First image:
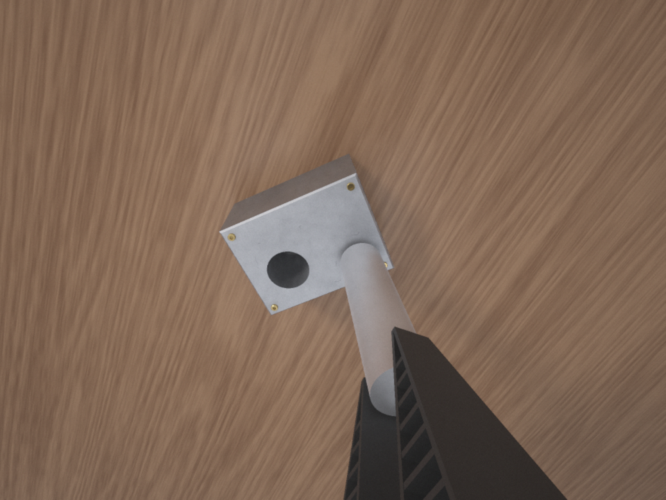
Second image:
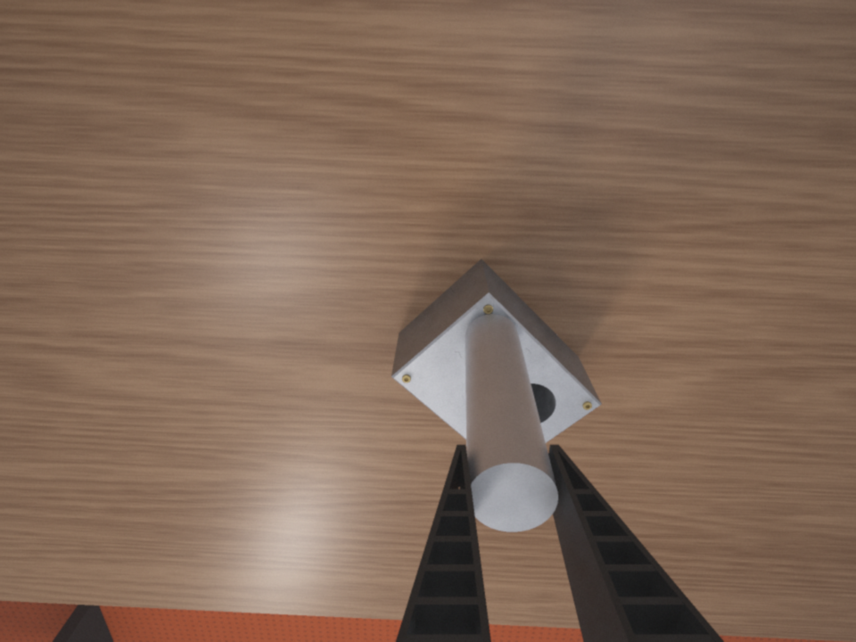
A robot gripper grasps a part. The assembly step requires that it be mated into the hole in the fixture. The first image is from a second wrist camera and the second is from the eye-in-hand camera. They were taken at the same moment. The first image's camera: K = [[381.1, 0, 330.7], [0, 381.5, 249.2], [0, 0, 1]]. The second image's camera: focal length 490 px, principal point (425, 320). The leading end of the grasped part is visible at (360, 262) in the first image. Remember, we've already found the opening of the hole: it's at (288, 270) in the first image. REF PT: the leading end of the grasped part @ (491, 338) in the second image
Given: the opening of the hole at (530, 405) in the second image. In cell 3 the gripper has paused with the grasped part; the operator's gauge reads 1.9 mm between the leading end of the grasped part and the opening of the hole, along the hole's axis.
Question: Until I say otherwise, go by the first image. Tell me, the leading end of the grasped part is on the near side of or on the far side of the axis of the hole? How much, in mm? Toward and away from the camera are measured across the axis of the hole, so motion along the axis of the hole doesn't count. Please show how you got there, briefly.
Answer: The first image: tip at (360, 262), hole at (288, 270)
The second image: tip at (491, 338), hole at (530, 405)
Let g be the gap along the axis, d the offset away from the first image's camera, and s the offset to the right in the first image
s ≈ 44.3 mm
In the first image it looks -10.1 mm out along the axis: 0.5 g + 0.85 d - 0.16 s = -10.1
In the second image it looks -33.8 mm out along the axis: 0.6 g - 0.09 d - 0.8 s = -33.8
Solving: g = 2.0 mm, d = -4.7 mm
Answer: 4.7 mm to the near side

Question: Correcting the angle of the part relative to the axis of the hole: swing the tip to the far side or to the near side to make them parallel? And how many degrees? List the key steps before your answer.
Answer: If it were straight, the part would be seen about 29° from end-on
It's seen about 29° from end-on
Its tail end leans 29 - 29 = 0°
Answer: 0 deg

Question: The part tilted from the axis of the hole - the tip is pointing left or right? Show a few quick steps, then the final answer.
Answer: Tip at (360, 262)
50 mm back along its center line: (376, 309)
If it were straight, that would be at (372, 311)
The difference has a component of 4.5 px right
At about 2.05 px/mm, that's 4.5 / 2.05 = 2.2 mm
Its tail end leans asin(2.2 / 50) = 3° that way, so its tip points left
Answer: Left
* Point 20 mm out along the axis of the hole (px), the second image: (536, 430)
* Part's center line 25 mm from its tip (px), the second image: (494, 364)
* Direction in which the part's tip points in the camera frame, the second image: [0.07, -0.41, 0.91]
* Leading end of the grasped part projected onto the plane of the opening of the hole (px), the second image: (491, 336)
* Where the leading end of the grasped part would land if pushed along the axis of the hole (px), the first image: (360, 260)
